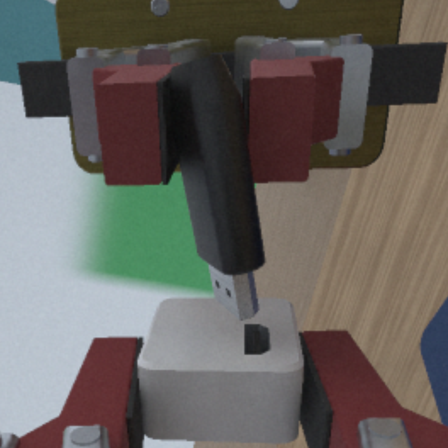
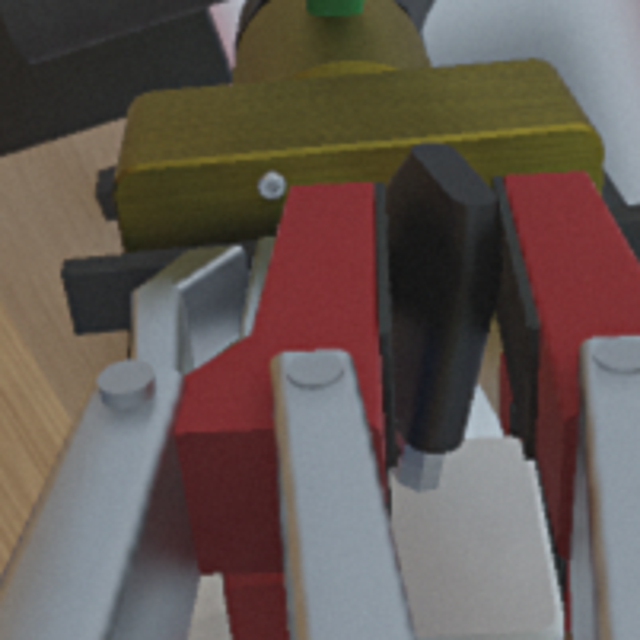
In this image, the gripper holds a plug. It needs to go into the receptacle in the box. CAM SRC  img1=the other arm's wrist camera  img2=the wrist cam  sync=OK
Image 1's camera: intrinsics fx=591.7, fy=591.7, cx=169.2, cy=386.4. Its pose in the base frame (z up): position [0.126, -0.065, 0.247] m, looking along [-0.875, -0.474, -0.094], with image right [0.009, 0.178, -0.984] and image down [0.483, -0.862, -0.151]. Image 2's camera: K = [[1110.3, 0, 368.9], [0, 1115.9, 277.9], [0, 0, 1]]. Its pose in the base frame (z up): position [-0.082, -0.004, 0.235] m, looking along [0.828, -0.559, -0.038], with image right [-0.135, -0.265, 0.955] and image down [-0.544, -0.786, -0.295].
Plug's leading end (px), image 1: (238, 306)
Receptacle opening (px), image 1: (257, 338)
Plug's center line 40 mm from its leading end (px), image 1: (196, 68)
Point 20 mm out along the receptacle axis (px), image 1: (260, 234)
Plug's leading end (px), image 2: (398, 454)
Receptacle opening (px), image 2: (372, 499)
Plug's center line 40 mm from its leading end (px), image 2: (451, 180)
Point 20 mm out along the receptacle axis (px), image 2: (364, 379)
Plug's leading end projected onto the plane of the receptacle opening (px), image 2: (400, 493)
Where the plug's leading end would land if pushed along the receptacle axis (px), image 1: (237, 340)
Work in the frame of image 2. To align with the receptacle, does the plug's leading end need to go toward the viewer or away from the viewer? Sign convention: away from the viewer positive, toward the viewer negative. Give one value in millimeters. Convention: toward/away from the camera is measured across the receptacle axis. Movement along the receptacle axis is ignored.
-0.8
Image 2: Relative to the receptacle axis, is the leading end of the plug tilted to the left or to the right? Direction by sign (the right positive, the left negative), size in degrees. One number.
-10
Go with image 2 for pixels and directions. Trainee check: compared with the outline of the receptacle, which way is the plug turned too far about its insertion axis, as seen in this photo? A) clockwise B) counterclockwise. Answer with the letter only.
B
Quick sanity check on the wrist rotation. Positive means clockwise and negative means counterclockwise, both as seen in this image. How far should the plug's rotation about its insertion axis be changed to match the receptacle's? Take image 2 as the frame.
21°
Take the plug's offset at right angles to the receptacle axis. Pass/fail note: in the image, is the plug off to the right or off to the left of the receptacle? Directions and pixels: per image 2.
Off to the right
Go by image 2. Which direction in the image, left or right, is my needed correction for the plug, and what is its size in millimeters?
Left, 3.7 mm
